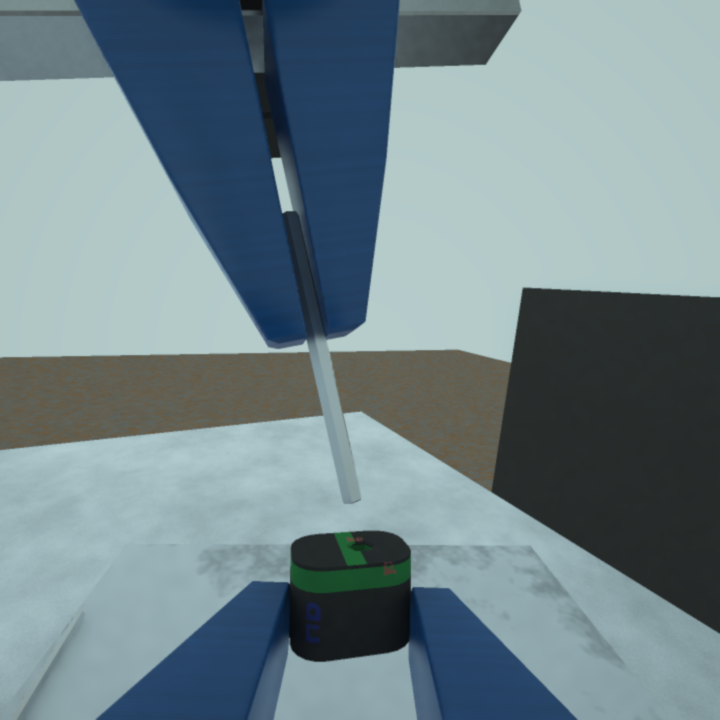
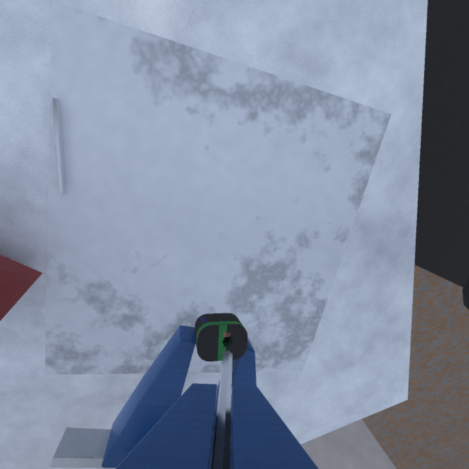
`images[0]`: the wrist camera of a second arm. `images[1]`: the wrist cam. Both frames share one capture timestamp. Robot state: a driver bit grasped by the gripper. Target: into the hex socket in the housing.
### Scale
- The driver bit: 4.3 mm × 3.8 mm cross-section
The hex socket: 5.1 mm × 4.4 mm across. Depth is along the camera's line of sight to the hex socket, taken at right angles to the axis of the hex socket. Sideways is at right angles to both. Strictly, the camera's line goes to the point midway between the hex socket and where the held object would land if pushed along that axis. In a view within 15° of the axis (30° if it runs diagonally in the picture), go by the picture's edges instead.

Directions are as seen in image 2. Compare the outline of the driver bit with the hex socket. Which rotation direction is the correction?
Clockwise
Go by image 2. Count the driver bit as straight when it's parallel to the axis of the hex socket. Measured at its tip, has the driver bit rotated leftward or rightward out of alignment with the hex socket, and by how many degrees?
Rightward, 13°
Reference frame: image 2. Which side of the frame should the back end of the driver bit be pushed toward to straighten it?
Right
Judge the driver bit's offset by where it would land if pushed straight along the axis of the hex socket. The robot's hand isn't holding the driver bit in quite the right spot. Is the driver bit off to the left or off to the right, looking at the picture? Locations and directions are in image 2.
It's off to the left.
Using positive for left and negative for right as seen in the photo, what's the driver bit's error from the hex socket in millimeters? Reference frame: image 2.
+2.3 mm
